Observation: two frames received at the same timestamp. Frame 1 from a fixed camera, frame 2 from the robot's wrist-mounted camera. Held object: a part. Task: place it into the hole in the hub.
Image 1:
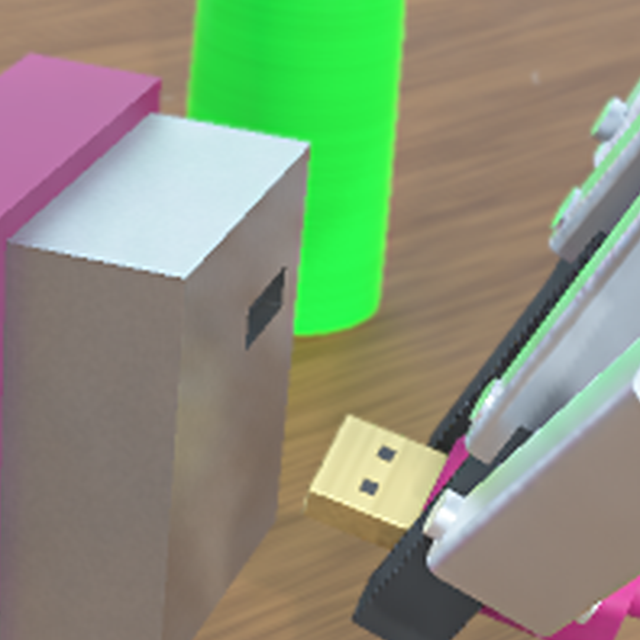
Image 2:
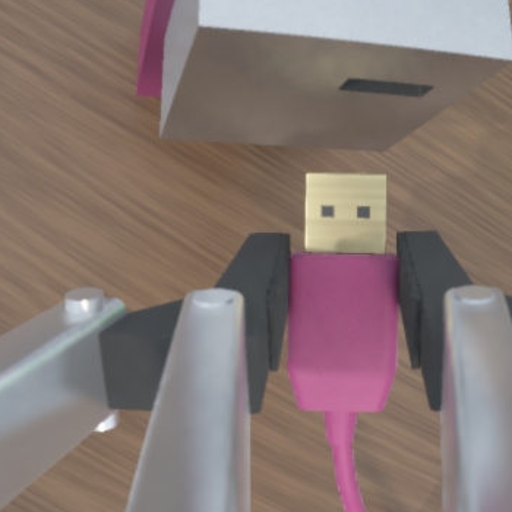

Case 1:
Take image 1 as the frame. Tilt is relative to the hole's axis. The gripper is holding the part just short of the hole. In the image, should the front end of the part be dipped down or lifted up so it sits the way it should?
down
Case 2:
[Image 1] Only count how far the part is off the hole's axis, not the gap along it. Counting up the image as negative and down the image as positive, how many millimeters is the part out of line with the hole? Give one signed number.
+14.7 mm
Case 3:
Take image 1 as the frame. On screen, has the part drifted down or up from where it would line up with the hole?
Down
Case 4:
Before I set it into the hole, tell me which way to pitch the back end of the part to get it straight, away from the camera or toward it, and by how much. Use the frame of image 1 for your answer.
Toward the camera by 6.0°
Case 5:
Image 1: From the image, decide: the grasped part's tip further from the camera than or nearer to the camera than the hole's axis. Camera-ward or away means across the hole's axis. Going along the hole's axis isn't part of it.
further
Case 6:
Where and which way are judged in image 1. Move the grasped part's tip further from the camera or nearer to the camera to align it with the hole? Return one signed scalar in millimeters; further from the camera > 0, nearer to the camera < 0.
-6.8
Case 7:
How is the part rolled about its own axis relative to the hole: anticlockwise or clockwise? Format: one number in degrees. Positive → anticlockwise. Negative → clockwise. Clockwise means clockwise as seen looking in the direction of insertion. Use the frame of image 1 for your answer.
18.5
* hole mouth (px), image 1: x=265, y=307
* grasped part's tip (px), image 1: x=324, y=463
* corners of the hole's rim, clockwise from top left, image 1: x=285, y=264, x=281, y=307, x=245, y=352, x=248, y=308
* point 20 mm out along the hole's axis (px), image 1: x=451, y=346
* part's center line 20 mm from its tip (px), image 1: x=498, y=534
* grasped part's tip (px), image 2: x=346, y=173
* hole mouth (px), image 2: x=386, y=87
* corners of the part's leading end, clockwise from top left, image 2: x=305, y=172, x=387, y=174, x=385, y=175, x=307, y=173
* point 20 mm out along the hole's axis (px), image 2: x=392, y=235
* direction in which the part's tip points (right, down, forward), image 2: [0.02, -1.00, 0.04]
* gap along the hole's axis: 8.1 mm
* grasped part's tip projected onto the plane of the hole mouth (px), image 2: x=345, y=122
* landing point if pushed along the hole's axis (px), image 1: x=252, y=448
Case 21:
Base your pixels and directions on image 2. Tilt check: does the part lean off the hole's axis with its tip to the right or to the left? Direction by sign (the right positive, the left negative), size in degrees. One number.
3.2
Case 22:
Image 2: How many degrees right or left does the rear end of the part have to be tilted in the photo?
3.2° right.
